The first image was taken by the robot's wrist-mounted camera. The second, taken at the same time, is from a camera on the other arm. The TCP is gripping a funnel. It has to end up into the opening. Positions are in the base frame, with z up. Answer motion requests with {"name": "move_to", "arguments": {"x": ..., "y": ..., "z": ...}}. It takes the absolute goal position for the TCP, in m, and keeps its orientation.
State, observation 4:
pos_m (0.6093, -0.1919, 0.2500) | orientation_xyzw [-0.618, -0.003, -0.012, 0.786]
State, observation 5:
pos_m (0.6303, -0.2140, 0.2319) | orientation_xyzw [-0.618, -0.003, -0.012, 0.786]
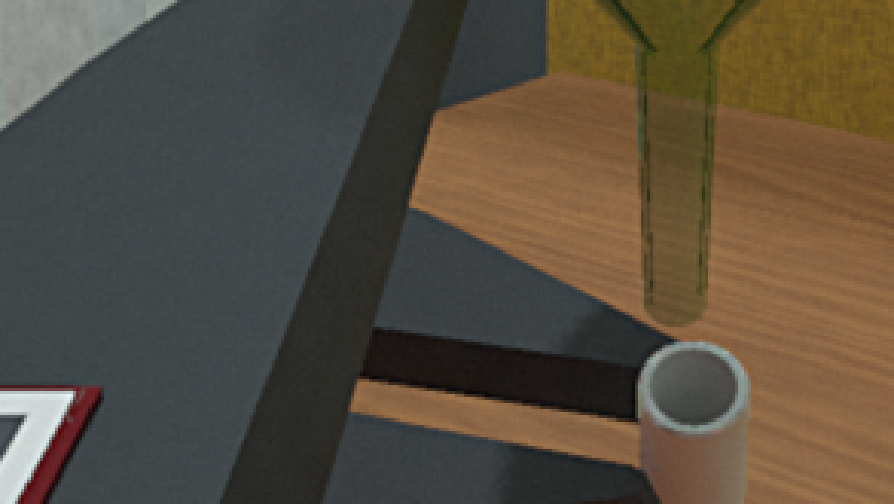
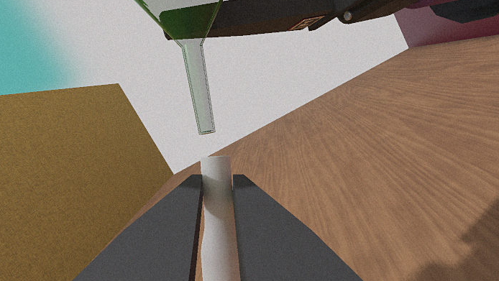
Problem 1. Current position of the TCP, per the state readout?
(0.6303, -0.2140, 0.2319)
